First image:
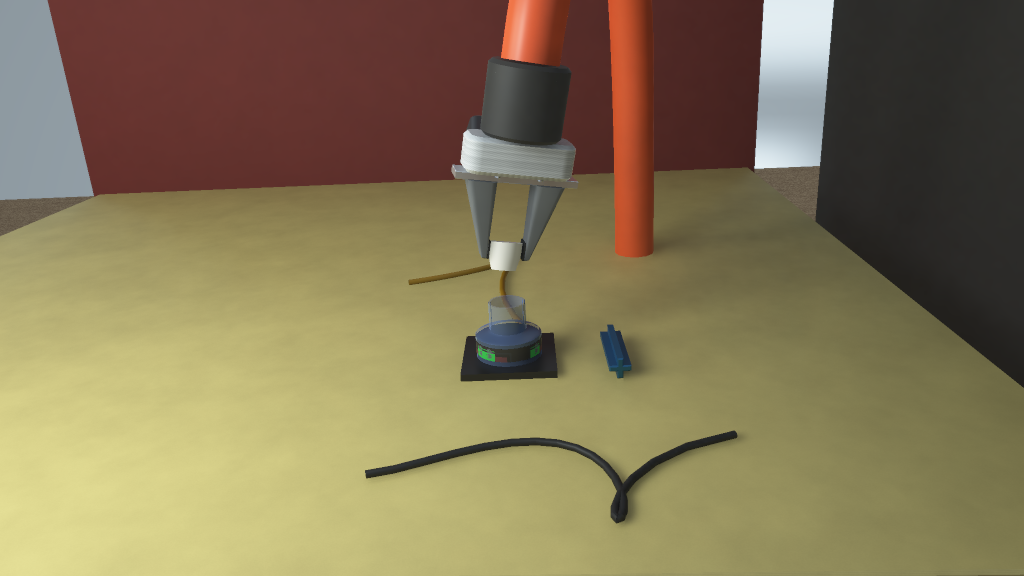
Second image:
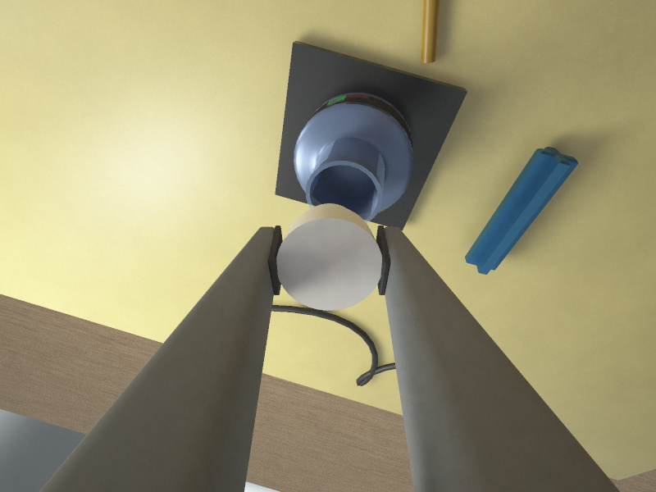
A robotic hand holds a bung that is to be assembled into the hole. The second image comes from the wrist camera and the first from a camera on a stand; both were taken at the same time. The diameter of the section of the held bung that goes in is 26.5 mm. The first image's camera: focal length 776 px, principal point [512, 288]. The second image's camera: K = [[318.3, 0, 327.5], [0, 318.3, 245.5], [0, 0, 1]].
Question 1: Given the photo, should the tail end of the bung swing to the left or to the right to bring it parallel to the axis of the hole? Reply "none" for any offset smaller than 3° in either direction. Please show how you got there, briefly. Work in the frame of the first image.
Leading end at [503, 269]
20 mm back along its center line: [505, 245]
If it were straight, that would be at [502, 246]
The difference has a component of 3.2 px to the right
At about 1.23 px/mm, that's 3.2 / 1.23 = 2.6 mm
Its tail end leans asin(2.6 / 20) = 7° that way, so its leading end points to the left
=> left
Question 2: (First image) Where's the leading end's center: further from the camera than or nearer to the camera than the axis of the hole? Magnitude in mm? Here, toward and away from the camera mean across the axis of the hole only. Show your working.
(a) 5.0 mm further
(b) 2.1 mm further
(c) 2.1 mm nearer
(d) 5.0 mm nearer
The first image: leading end at [503, 269], hole at [506, 301]
The second image: leading end at [329, 232], hole at [343, 197]
Let g be the gap along the axis, d the offset away from the first image's camera, and s the offset to the right in the first image
s ≈ -1.1 mm
In the first image it looks 26.1 mm out along the axis: 0.94 g + 0.35 d = 26.1
In the second image it looks 12.3 mm out along the axis: 0.52 g - 0.86 d - 0.03 s = 12.3
Solving: g = 27.0 mm, d = 2.1 mm
=> b
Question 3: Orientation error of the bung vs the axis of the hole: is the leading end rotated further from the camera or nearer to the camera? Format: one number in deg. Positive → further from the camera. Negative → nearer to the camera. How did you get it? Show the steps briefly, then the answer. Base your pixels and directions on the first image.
If it were straight, the bung would be seen about 72° from end-on
It's seen about 86° from end-on
Its tail end leans 86 - 72 = 14° further from the camera, so its leading end points nearer to the camera
=> -14
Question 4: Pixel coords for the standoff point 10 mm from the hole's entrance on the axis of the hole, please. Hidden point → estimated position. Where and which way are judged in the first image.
[505, 290]
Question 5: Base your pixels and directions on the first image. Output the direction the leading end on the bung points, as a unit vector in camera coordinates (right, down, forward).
[-0.07, 0.99, 0.09]
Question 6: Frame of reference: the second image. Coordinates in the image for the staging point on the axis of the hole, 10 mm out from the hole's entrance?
[339, 210]
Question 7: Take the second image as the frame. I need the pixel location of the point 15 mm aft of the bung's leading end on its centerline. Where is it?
[329, 253]
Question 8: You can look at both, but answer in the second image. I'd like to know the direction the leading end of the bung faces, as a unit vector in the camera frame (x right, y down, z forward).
[0.00, -0.45, 0.90]
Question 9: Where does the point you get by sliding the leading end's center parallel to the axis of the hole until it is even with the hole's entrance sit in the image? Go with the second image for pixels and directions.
[341, 191]
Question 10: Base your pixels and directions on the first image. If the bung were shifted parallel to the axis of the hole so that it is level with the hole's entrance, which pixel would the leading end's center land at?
[505, 300]
